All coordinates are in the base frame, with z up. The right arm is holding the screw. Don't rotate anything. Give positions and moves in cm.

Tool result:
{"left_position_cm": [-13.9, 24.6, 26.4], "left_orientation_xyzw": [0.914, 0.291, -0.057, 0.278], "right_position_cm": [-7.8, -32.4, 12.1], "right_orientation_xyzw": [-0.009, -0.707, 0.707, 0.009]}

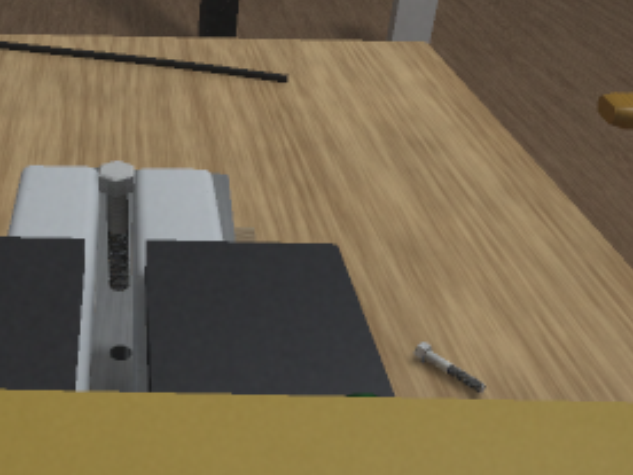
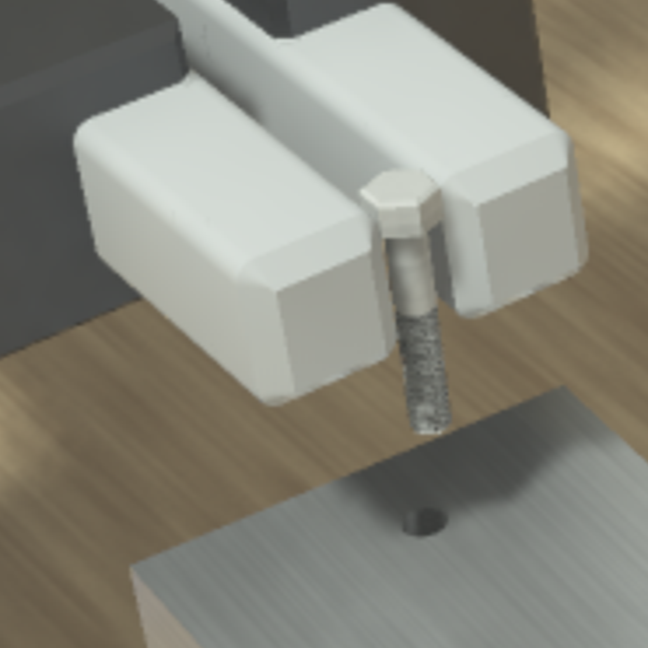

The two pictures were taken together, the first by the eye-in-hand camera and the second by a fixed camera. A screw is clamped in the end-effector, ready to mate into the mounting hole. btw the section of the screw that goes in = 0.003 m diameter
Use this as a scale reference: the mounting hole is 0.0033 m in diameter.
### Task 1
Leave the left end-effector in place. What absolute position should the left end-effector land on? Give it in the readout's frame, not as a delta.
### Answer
[-13.9, 24.6, 26.4]
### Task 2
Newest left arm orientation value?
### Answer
[0.914, 0.291, -0.057, 0.278]
